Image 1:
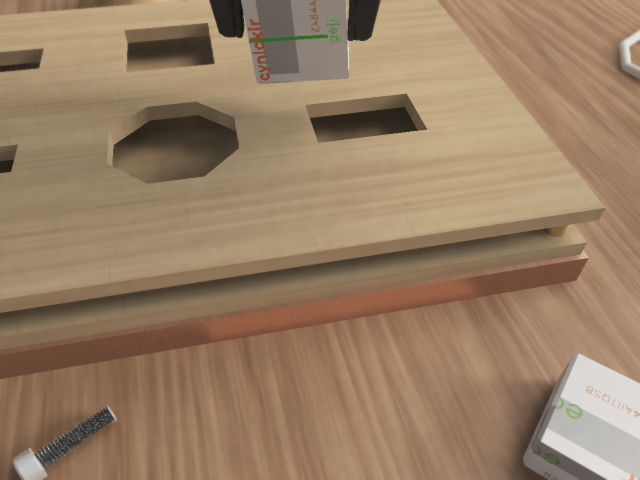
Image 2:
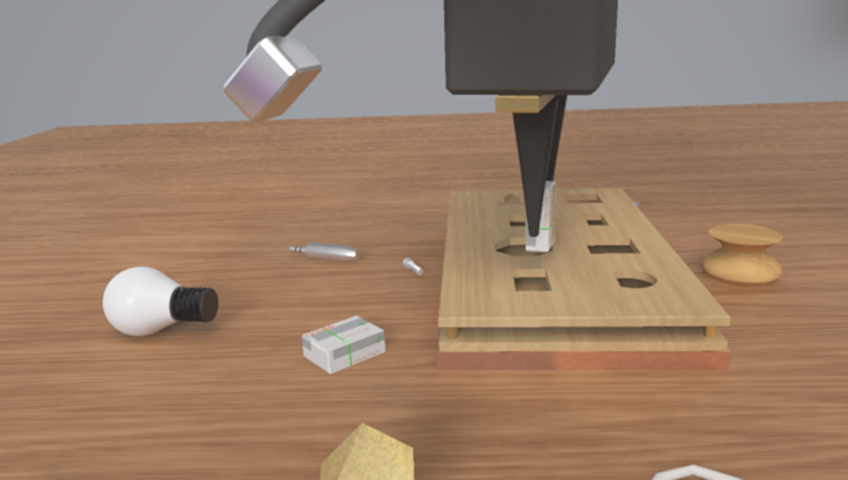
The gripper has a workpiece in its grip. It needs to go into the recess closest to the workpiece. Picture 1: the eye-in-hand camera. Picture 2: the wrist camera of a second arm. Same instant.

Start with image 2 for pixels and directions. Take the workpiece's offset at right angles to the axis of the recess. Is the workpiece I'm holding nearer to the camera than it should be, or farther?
It's farther than it should be.

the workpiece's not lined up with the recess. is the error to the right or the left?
to the right

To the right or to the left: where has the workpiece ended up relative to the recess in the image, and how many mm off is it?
To the right, 4.1 mm

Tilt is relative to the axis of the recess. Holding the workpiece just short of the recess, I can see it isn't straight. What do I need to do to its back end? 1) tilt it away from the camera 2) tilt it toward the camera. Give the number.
2

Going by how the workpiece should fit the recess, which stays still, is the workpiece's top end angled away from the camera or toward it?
The top end is angled 6 degrees away from the camera.
